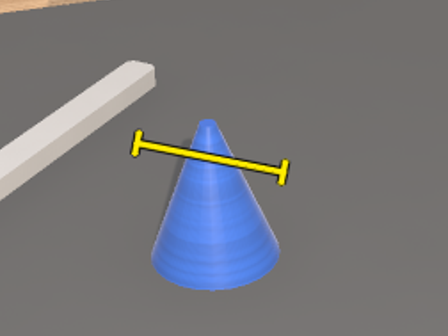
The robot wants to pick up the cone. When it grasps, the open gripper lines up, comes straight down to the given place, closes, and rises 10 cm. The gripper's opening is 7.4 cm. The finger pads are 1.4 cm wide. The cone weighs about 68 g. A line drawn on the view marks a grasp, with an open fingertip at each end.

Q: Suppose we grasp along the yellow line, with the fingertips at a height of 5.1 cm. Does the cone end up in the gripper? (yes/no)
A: yes
